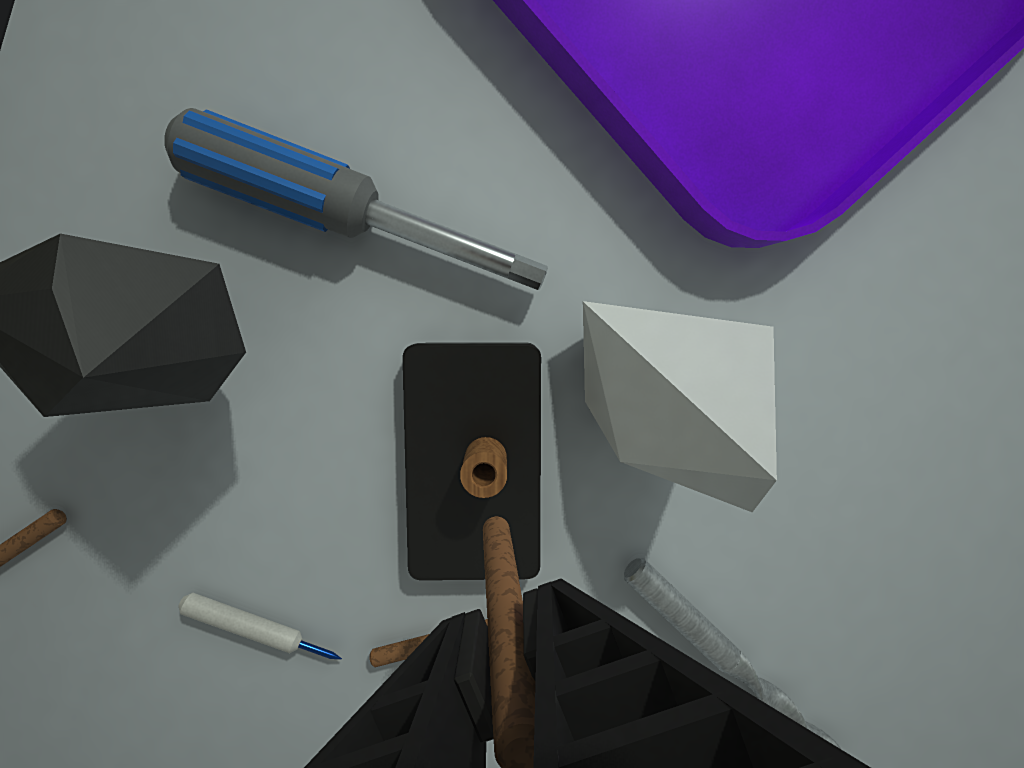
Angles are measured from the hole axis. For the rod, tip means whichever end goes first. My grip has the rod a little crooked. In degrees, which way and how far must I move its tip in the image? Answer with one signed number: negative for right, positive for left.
-3°
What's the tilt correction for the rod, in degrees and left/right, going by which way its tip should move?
3° right
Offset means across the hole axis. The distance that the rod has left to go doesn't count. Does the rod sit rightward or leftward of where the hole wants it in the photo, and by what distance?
Rightward, 3.8 mm
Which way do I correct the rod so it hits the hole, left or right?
left
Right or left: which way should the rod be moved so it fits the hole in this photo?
left
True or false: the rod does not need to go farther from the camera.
True
